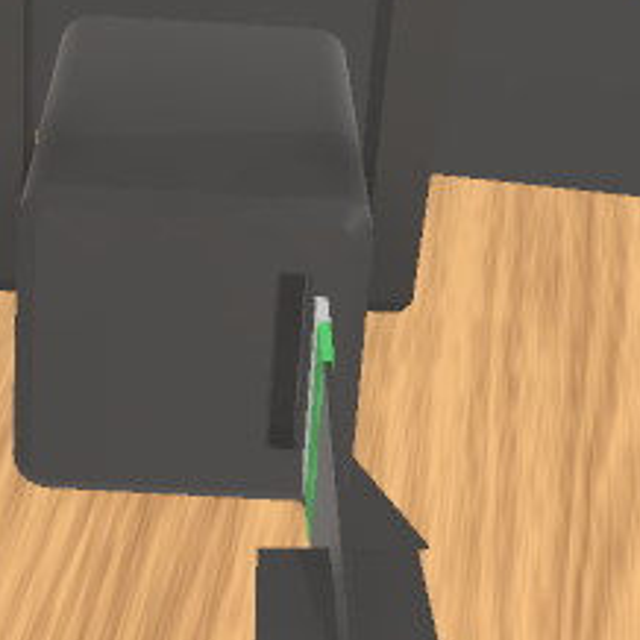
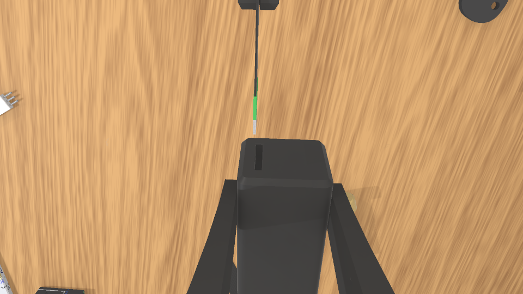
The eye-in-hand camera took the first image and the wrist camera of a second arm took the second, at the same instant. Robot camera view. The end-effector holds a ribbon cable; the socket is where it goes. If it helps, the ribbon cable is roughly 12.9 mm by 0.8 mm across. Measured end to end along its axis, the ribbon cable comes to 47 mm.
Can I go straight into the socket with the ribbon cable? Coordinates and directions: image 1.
Not yet. Shift the ribbon cable 1.8 mm to the left and 4.4 mm away from the viewer. Then push it straight in.
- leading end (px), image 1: [315, 385]
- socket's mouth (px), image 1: [288, 365]
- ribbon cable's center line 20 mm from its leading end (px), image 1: [326, 532]
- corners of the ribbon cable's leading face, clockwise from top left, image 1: [316, 296], [327, 297], [314, 470], [303, 469]
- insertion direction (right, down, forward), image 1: [-0.01, -0.41, 0.91]
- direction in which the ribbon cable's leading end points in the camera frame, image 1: [-0.01, -0.41, 0.91]
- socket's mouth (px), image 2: [258, 155]
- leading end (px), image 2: [254, 122]
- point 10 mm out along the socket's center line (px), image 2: [259, 124]
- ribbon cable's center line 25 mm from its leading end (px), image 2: [257, 24]
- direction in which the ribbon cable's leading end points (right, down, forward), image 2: [-0.03, 0.87, 0.50]
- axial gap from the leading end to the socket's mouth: 12.8 mm
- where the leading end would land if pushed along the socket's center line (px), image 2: [253, 164]
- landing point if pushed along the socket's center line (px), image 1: [308, 308]
